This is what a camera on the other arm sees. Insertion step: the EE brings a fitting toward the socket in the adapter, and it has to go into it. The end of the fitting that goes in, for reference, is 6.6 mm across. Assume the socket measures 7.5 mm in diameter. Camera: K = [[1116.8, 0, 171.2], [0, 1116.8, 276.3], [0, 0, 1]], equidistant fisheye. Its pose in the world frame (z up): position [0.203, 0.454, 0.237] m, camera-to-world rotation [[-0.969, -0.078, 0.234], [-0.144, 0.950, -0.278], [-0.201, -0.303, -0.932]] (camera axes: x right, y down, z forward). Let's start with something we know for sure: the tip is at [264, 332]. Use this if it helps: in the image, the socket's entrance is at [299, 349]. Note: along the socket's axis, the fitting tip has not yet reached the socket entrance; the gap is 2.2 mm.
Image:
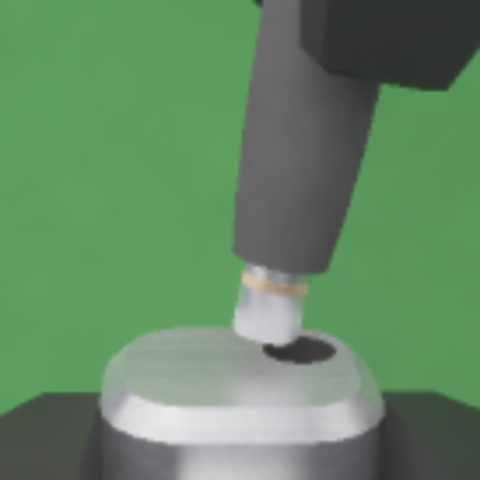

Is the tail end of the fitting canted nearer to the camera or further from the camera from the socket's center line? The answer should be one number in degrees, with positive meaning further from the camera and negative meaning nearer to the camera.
3.0
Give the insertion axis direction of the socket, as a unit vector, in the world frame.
[0.00, 0.81, -0.58]
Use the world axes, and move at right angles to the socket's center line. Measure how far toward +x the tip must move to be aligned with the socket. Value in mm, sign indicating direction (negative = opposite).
-3.3
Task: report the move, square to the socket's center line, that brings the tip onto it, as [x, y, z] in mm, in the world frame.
[-3.3, -1.0, -1.4]
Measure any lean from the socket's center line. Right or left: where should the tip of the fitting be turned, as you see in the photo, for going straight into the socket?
right
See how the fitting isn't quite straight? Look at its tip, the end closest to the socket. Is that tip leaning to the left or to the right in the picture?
Left
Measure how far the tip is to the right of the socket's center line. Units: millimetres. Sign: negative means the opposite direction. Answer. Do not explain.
-3.5
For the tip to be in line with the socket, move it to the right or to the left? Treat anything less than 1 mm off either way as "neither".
right
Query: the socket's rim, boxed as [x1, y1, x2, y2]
[262, 336, 336, 363]
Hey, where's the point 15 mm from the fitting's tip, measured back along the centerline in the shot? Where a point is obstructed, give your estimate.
[294, 187]
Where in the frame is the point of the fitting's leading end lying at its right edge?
[297, 339]
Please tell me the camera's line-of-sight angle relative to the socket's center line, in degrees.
68.0
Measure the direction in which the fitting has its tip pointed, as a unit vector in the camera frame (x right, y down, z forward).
[-0.17, 0.95, 0.28]
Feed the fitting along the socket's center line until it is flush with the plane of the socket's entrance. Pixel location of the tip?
[264, 352]
